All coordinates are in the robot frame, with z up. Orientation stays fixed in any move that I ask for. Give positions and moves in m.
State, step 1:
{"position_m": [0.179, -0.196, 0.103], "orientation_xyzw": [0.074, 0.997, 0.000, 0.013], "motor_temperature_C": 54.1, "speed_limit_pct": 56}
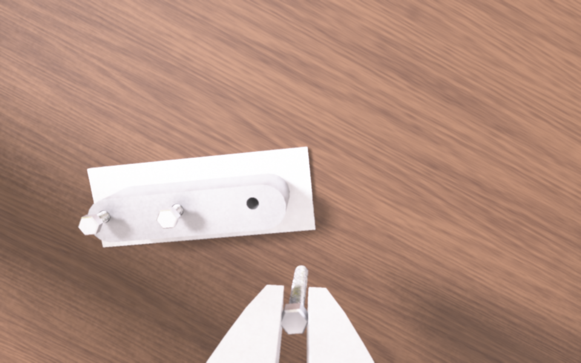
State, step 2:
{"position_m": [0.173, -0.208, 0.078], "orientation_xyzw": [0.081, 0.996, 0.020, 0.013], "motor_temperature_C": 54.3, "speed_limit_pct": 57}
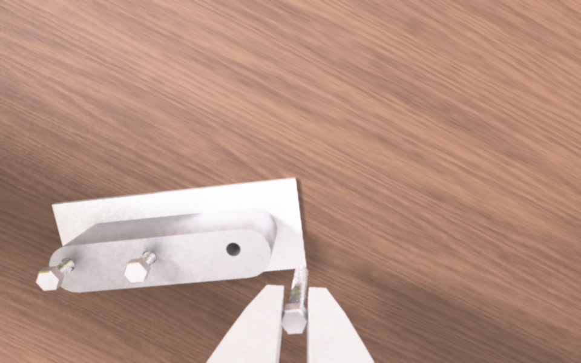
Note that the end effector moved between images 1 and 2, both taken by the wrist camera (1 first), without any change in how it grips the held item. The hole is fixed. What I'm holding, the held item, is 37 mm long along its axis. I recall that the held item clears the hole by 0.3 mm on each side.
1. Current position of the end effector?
[0.173, -0.208, 0.078]
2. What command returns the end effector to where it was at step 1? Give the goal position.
[0.179, -0.196, 0.103]
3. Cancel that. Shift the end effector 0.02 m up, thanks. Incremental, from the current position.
[0.000, 0.000, 0.020]
